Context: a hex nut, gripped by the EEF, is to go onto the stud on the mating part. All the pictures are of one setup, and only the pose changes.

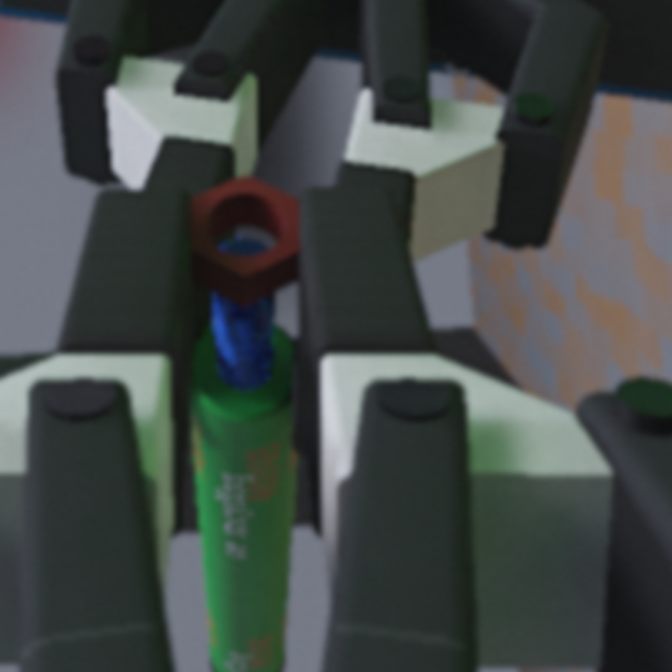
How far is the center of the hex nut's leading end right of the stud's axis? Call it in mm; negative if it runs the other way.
0.0
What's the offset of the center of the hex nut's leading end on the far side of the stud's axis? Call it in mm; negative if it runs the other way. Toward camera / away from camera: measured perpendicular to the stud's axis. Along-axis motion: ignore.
0.3
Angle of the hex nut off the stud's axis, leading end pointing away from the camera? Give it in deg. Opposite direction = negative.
-5.7
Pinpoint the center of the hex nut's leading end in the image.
[244, 257]

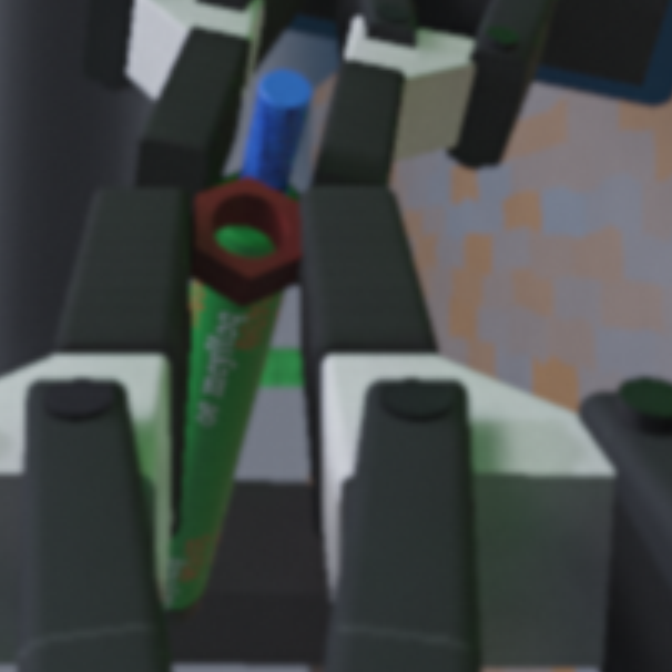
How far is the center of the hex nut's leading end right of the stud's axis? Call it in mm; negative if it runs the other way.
-0.5
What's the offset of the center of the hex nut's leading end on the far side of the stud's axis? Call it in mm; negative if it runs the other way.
-28.3
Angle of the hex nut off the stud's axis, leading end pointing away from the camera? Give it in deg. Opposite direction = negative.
1.6
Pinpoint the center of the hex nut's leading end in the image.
[241, 258]

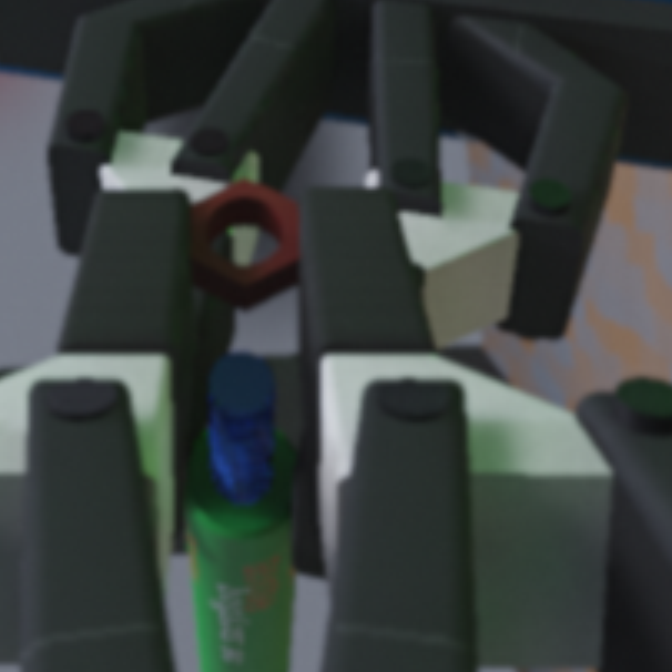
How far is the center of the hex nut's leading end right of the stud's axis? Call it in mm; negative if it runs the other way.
0.5
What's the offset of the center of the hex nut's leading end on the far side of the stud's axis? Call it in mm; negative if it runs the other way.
11.6
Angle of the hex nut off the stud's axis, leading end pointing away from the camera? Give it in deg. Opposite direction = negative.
-0.6
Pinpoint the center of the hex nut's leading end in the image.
[245, 259]

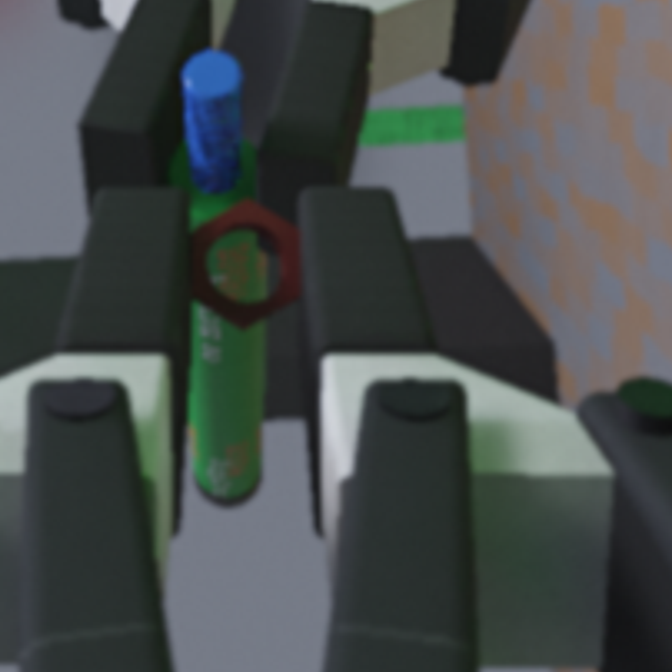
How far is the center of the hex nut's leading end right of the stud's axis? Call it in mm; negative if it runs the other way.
2.5
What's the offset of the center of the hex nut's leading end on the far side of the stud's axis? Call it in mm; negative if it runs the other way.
-23.4
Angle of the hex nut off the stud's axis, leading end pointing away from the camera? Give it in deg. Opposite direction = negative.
18.6
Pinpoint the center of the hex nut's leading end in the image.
[243, 269]

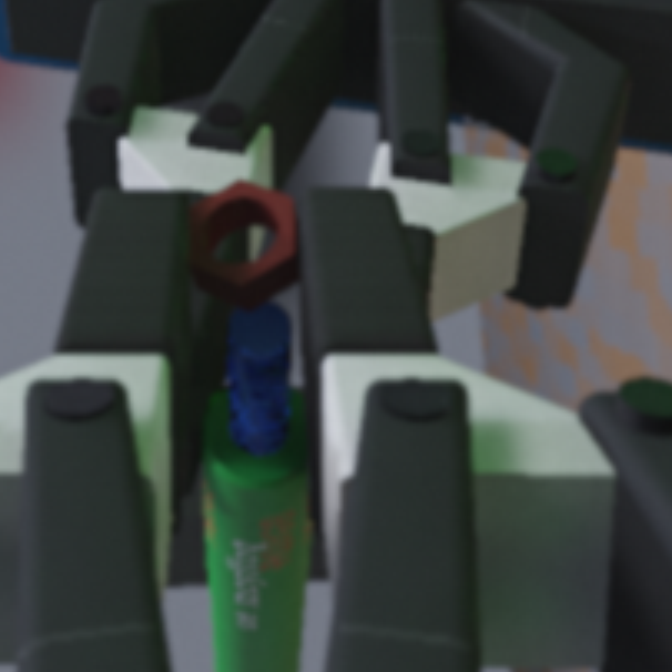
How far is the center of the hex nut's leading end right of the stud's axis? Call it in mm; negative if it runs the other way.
-1.0
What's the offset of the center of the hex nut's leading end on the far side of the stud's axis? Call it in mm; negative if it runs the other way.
6.2
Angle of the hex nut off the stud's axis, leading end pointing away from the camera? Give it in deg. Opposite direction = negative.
0.7
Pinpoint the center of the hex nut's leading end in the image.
[249, 259]

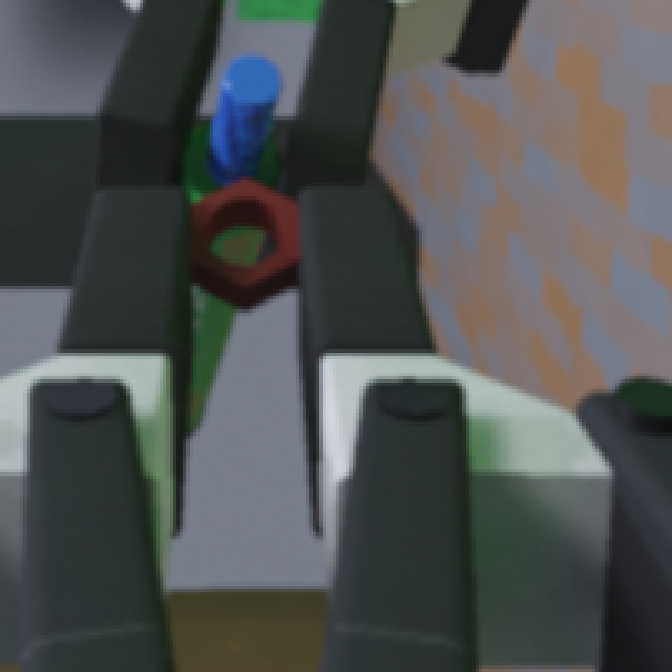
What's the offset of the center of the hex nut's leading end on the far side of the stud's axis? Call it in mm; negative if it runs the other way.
-18.9
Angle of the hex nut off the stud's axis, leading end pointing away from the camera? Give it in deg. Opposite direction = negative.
-7.2
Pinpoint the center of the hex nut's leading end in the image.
[245, 260]

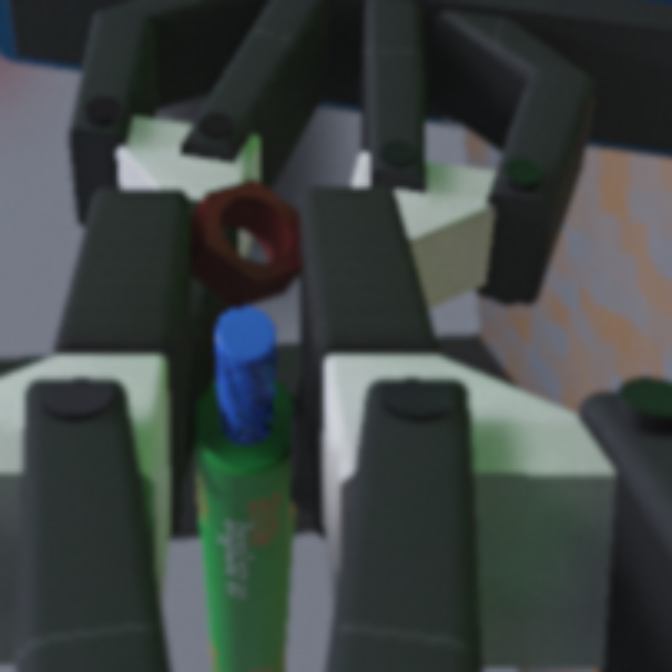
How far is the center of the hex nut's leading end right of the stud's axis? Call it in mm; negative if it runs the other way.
-1.0
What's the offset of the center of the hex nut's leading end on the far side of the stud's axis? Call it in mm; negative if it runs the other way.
1.1
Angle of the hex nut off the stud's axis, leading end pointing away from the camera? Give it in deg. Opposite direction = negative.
-4.7
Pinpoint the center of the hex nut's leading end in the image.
[234, 259]

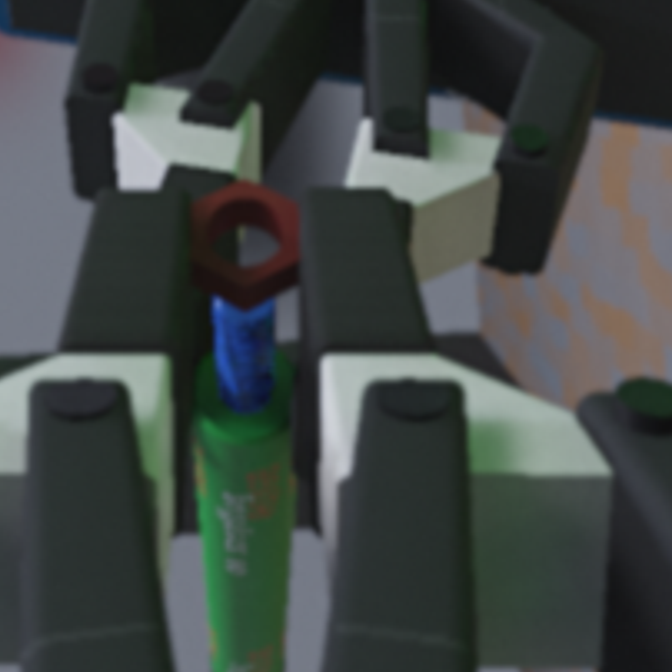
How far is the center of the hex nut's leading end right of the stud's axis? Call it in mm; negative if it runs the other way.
0.0
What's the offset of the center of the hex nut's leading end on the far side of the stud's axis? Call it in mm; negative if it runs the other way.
0.0
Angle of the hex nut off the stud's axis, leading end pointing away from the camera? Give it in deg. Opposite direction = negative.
0.0
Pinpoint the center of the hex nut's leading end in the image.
[245, 260]
